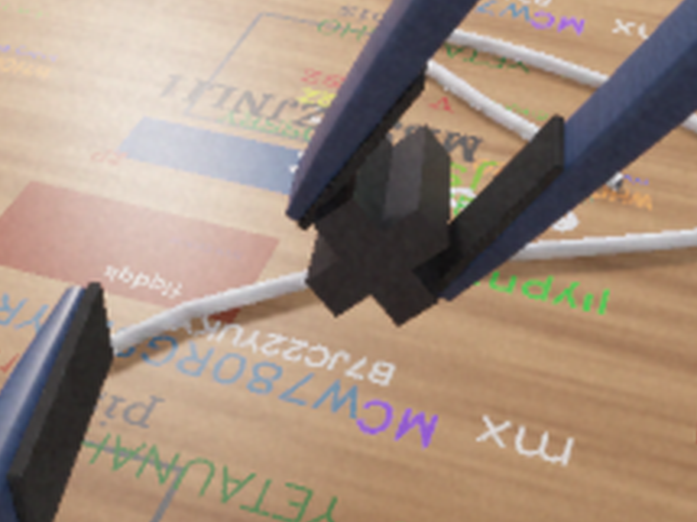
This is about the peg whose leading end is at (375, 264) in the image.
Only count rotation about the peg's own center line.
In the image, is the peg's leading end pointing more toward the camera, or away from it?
toward

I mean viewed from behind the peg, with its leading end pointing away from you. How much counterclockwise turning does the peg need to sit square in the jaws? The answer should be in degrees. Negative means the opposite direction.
-20

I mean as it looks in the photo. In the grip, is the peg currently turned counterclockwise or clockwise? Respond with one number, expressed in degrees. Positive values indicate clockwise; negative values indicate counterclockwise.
20
